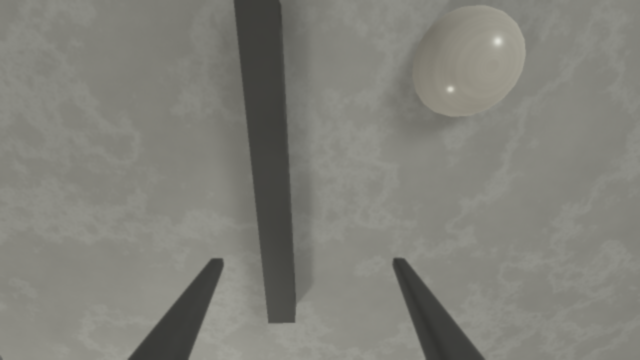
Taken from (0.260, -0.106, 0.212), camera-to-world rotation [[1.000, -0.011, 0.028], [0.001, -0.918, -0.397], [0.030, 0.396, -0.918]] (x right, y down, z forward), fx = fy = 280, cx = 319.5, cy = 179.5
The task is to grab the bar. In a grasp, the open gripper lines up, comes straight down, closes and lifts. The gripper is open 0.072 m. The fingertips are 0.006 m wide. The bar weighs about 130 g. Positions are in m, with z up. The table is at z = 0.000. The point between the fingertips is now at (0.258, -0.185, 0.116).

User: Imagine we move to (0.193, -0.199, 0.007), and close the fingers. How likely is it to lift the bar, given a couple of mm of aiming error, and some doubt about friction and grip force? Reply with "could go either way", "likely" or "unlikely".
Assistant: unlikely

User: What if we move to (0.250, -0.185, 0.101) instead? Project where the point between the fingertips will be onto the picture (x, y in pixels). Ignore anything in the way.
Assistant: (291, 241)

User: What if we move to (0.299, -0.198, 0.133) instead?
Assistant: (414, 314)

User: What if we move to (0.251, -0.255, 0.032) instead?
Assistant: (301, 262)

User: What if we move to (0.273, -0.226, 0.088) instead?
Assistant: (336, 286)

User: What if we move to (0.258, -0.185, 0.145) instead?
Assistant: (308, 318)

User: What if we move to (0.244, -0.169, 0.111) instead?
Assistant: (274, 222)

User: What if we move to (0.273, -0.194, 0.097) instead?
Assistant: (338, 250)
